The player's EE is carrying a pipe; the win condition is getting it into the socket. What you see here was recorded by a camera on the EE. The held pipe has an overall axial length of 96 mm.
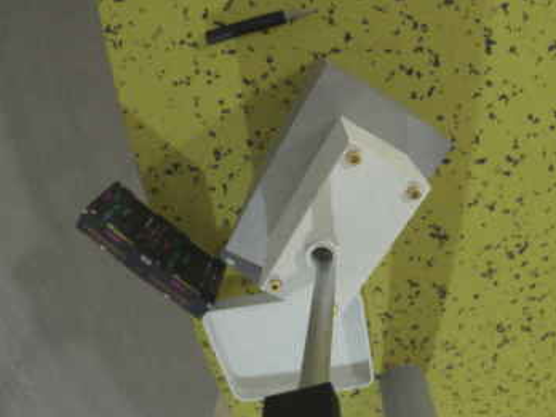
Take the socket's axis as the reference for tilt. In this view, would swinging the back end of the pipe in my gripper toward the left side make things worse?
Yes

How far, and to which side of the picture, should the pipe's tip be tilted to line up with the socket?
4.7° to the left

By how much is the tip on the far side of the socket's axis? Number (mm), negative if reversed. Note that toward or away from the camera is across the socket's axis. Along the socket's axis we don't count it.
5

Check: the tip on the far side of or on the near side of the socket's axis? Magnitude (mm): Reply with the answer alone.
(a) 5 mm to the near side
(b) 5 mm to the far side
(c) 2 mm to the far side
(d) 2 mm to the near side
b

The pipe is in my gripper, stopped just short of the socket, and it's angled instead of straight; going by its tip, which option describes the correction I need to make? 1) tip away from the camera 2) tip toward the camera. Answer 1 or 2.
2

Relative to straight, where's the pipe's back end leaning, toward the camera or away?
It's leaning toward the camera.

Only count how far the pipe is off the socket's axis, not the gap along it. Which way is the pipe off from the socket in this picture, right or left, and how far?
Right, 2 mm

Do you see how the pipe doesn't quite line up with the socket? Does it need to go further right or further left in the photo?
It needs to go further left.

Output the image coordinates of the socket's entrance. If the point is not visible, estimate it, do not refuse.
[321, 256]

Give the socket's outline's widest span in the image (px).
23 px

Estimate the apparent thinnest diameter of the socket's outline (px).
20 px

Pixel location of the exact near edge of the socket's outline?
[321, 246]

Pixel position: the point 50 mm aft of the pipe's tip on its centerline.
[318, 345]

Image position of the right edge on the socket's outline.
[332, 256]

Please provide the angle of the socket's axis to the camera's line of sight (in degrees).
29.1 deg

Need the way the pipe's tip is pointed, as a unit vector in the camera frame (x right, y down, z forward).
[0.06, -0.41, 0.91]

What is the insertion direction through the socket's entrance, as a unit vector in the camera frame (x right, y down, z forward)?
[-0.03, -0.46, 0.89]

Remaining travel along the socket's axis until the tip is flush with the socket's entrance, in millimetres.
2 mm

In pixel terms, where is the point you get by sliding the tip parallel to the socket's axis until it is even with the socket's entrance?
[326, 267]
